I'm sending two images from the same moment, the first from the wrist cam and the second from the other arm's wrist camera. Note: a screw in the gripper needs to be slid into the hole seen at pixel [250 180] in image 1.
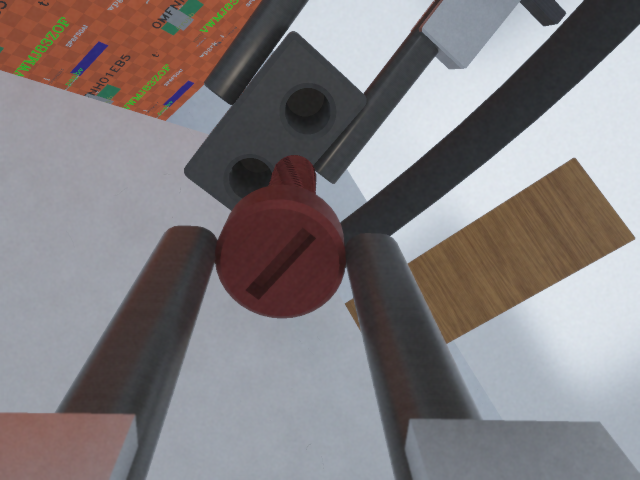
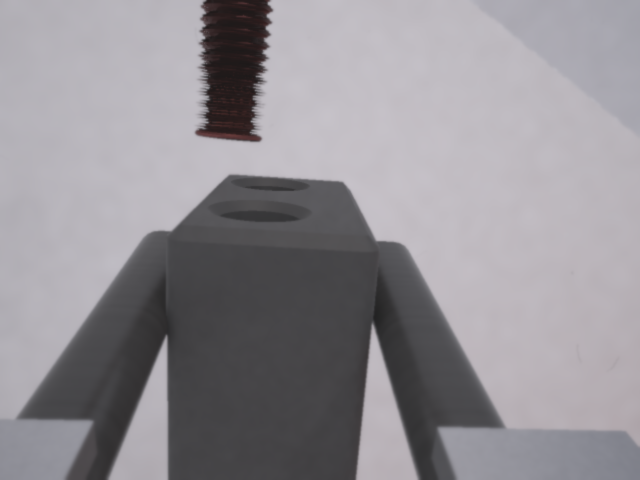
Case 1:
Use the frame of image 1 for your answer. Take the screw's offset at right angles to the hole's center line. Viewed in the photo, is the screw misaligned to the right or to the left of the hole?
Right
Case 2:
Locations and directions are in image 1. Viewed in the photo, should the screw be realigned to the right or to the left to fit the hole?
Left
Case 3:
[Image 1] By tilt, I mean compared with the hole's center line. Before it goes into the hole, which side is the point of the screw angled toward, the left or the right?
It's angled toward the right.
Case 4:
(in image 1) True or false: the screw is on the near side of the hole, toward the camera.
True
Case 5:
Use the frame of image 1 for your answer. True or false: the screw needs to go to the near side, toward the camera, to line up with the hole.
False
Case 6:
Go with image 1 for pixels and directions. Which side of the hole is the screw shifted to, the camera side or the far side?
The camera side, 7.9 mm.
